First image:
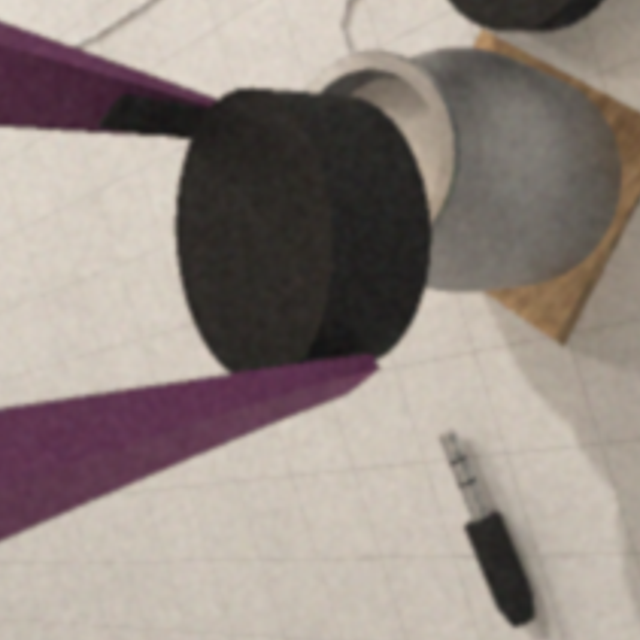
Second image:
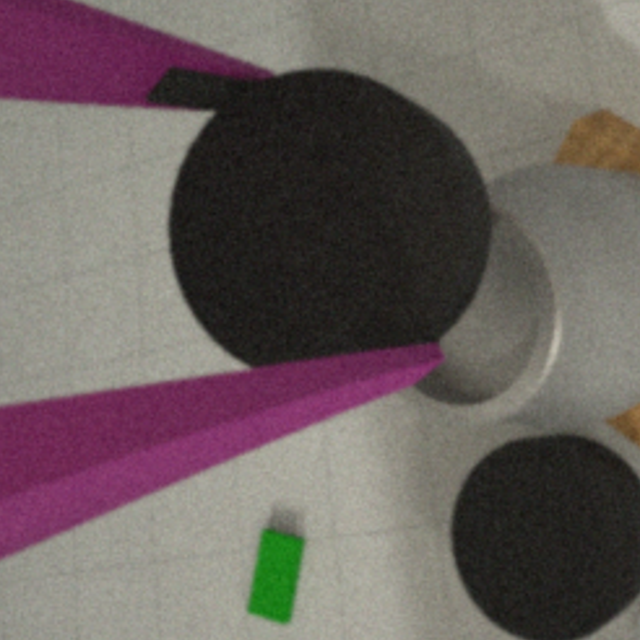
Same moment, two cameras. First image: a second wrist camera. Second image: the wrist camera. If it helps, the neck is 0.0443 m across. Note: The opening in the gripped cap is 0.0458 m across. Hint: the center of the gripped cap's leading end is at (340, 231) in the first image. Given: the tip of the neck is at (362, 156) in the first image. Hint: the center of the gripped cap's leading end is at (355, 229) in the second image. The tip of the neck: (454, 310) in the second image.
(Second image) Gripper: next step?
Swing the gripped cap's back end 18 degrees away from the camera, pivoting on its leading end. Shift the gripped cap 16.4 mm down in the image and 6.7 mm toward the camera. Then slide it straight on.

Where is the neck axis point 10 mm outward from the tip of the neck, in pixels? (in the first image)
(334, 152)

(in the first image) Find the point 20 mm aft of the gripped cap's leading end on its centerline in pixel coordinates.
(244, 236)

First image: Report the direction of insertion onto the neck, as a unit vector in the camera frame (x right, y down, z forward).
[0.51, 0.00, 0.86]

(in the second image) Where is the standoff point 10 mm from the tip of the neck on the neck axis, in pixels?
(425, 315)

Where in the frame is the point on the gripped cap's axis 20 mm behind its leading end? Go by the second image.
(311, 224)

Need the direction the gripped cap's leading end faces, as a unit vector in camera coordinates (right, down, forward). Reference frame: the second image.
[0.22, 0.05, 0.98]

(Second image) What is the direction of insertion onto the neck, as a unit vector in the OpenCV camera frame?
[0.51, 0.00, 0.86]

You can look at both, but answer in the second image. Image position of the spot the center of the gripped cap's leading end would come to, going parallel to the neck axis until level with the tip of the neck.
(418, 228)

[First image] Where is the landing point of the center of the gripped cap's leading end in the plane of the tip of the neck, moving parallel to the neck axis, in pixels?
(396, 232)
